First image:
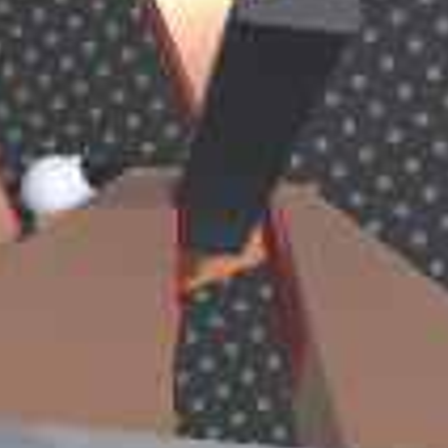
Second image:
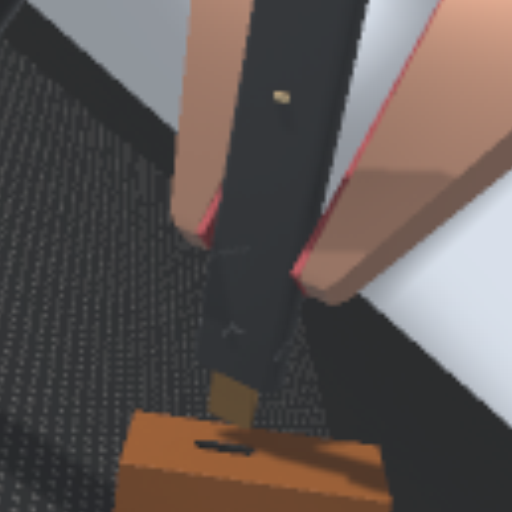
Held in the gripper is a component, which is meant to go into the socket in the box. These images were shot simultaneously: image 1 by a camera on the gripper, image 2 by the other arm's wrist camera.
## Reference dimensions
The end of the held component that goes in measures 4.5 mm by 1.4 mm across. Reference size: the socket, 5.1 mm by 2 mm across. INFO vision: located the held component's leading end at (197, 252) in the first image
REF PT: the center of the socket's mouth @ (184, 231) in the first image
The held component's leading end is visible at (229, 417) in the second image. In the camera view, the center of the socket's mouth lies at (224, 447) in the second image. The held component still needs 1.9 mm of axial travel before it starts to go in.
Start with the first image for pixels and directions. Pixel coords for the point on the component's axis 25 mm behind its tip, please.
(231, 169)
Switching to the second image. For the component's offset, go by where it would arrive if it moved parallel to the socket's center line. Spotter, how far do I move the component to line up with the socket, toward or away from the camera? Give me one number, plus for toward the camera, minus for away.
+2 mm
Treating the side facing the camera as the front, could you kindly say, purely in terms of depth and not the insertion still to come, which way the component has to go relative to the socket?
Toward the front
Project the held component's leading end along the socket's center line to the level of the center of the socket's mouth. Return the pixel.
(226, 437)
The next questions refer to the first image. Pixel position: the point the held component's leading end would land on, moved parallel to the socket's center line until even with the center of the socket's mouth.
(192, 252)
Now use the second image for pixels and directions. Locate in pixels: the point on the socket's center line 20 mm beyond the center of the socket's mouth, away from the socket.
(261, 216)
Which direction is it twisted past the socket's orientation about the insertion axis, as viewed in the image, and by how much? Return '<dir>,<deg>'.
clockwise,28.4
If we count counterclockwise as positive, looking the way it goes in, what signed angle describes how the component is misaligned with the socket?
-28.4°
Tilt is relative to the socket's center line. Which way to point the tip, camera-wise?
Toward the camera.
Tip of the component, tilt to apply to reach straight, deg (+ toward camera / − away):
15.3°
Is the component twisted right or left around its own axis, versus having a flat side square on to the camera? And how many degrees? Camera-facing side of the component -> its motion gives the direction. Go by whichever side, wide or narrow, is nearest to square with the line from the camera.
Hard to tell from this view: probably between 39.0° left and 3.0° left. A closer look or another angle would help.
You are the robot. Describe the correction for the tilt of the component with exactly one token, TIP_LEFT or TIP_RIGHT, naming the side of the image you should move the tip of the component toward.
TIP_RIGHT
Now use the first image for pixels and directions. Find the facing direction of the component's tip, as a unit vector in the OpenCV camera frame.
[-0.08, 0.35, 0.93]
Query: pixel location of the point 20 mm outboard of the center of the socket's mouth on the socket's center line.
(235, 219)
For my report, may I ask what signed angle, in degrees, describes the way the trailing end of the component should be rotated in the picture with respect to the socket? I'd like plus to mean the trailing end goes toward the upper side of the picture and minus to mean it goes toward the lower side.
-13.8°
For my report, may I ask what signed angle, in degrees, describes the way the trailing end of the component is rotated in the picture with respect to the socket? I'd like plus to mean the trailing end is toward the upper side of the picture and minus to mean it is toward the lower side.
+13.8°
